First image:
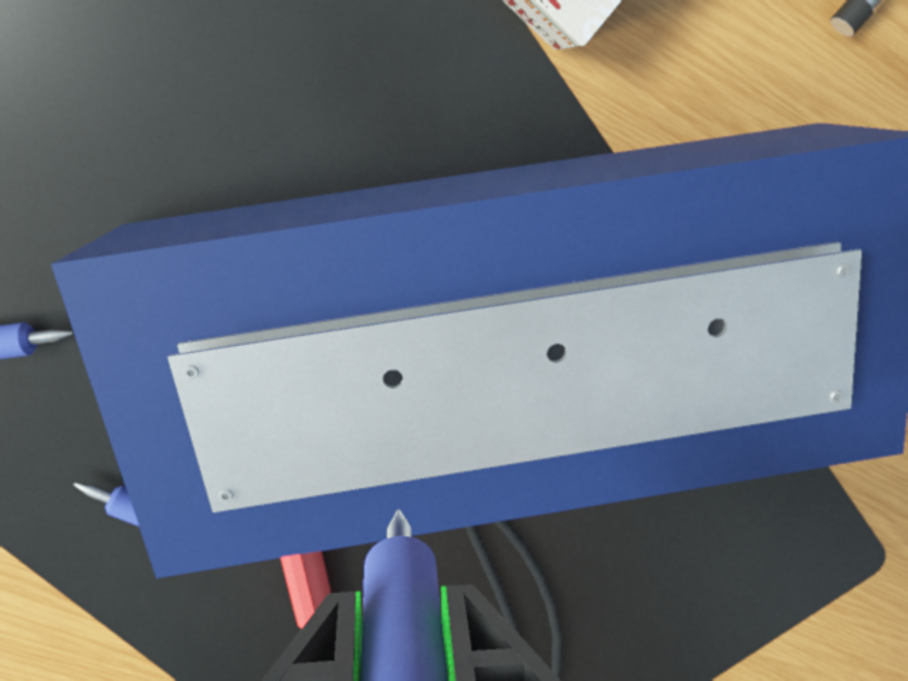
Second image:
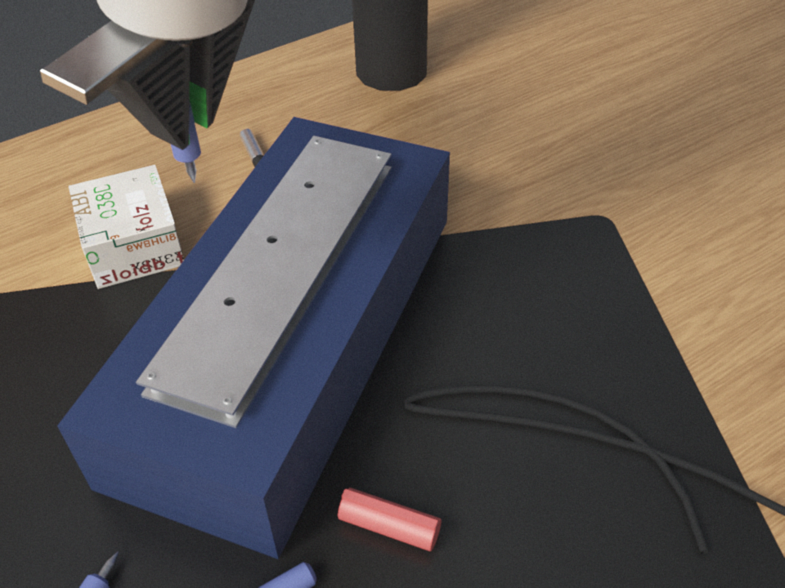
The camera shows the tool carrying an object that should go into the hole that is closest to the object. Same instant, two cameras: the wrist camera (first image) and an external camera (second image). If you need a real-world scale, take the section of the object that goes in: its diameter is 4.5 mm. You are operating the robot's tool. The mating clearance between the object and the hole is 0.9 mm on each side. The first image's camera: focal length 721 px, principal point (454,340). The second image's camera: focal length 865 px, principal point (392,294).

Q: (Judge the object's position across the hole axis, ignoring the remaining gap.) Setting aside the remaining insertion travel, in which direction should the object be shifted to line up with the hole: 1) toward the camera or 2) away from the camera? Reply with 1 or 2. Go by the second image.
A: 1

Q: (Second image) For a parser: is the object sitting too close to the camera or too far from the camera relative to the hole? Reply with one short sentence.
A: It is too far from the camera.

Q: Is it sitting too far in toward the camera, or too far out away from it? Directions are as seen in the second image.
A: Too far out away from it

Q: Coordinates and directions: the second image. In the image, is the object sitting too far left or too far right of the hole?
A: Left

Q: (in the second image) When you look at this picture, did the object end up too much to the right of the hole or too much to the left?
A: left
